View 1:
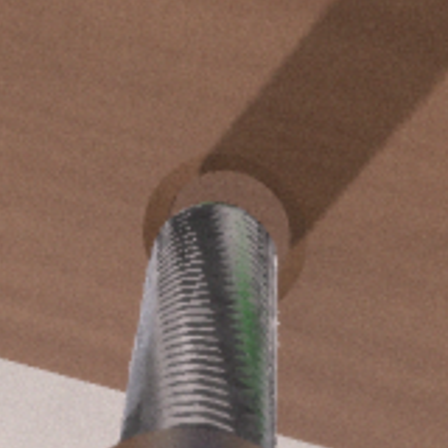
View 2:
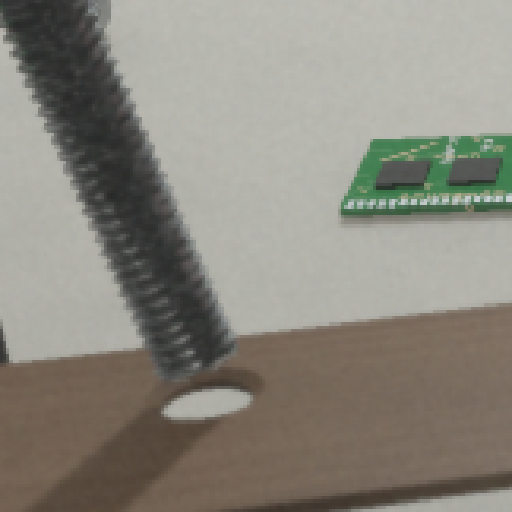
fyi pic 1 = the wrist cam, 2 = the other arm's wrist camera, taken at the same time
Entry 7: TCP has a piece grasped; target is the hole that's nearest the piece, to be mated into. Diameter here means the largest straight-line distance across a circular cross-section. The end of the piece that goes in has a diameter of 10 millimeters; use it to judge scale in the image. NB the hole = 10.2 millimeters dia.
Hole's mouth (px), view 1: (224, 237)
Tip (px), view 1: (213, 259)
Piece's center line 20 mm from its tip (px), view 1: (205, 357)
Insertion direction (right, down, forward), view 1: [0.21, -0.36, 0.91]
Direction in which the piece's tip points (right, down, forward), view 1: [0.00, -0.45, 0.90]
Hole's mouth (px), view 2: (205, 392)
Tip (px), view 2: (199, 362)
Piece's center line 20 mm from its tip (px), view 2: (127, 200)
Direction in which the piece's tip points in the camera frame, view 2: [0.26, 0.85, 0.46]
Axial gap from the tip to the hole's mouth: 3 mm
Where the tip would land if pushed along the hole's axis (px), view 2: (204, 389)
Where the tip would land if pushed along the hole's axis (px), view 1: (224, 249)

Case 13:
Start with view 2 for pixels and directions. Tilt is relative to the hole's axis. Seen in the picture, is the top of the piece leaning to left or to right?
left

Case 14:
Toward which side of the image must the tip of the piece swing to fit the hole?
Left

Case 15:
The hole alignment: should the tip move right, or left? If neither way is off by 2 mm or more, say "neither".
neither

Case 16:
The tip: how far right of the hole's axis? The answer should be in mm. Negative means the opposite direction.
0

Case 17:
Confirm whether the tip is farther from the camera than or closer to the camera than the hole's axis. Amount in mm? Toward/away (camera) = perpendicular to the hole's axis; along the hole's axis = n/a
1 mm farther

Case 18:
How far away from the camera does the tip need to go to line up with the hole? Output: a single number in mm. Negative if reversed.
-1

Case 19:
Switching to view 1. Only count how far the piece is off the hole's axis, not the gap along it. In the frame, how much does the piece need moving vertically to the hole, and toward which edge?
1 mm, toward the top edge
